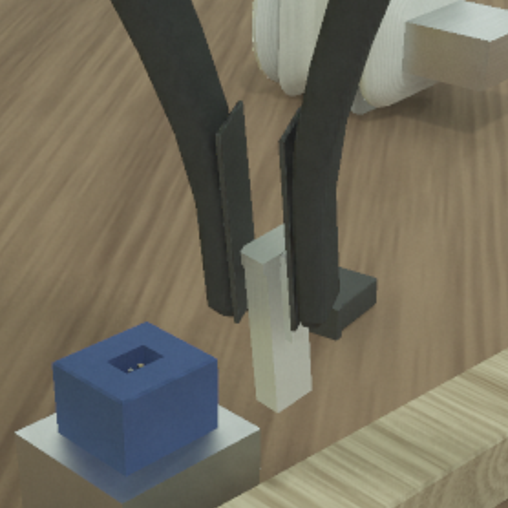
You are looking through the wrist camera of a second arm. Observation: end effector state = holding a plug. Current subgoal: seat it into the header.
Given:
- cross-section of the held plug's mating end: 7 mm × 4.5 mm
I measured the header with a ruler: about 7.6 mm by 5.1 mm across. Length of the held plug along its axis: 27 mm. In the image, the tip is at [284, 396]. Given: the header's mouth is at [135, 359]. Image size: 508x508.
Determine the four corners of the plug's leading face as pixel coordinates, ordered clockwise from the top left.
[256, 401], [290, 378], [312, 391], [277, 414]
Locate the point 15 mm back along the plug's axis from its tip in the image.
[278, 314]
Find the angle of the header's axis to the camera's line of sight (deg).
60
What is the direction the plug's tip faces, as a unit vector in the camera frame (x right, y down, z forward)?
[0.05, 0.76, 0.65]
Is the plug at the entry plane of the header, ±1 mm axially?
yes
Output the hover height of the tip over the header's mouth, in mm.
0.8
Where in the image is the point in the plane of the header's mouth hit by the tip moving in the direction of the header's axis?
[284, 400]
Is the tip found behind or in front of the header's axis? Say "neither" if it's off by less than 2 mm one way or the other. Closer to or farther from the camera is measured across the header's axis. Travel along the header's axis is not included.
in front
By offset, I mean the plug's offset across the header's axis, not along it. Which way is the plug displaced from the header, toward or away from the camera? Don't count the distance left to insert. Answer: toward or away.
toward
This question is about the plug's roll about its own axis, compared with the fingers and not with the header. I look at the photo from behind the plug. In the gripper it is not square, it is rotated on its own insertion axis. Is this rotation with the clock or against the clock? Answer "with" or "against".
with
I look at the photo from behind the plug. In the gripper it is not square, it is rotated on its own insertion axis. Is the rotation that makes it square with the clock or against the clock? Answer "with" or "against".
against
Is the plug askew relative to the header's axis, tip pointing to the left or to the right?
right
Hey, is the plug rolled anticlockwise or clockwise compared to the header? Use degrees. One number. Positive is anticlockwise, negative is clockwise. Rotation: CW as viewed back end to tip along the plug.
-2
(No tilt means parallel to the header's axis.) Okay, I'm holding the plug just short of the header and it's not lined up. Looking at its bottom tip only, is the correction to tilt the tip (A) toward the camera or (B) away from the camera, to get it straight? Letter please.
A
